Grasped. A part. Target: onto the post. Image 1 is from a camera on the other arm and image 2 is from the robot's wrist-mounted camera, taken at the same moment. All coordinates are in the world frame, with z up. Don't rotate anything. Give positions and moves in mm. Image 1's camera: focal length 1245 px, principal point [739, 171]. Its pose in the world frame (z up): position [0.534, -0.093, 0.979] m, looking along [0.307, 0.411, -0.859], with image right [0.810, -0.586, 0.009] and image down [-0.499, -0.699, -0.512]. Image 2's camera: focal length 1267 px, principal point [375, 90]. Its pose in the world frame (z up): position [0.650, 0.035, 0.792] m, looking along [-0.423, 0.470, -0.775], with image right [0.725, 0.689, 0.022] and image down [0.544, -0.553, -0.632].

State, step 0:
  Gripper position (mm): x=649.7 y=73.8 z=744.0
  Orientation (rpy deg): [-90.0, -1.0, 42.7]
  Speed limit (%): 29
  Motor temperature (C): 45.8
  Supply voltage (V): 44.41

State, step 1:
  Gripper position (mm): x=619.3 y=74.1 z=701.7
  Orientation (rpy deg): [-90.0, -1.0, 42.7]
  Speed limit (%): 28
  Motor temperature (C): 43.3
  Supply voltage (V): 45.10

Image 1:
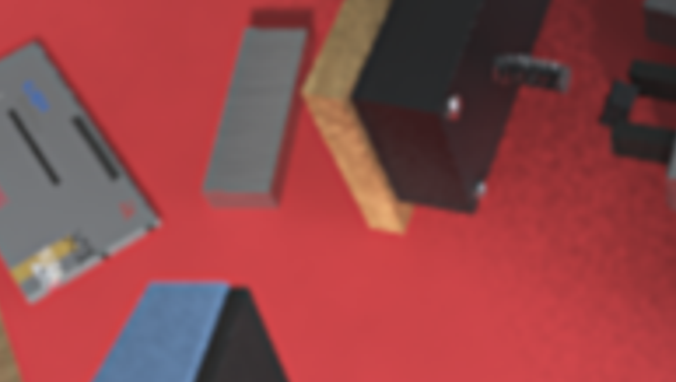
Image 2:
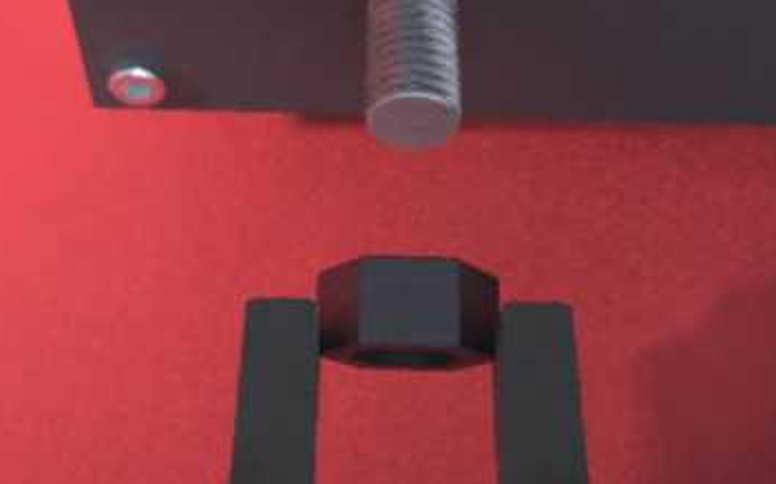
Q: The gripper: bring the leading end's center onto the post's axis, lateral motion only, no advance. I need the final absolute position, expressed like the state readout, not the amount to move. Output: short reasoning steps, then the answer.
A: Now at x=619.3 y=74.1 z=701.7
Move by x=0.1 y=0.1 z=7.1
x: 619.3 + 0.1 = 619.4
y: 74.1 + 0.1 = 74.2
z: 701.7 + 7.1 = 708.8
Answer: x=619.4 y=74.2 z=708.8
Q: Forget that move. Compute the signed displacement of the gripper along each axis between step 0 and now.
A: x=-30.4 y=0.3 z=-42.3
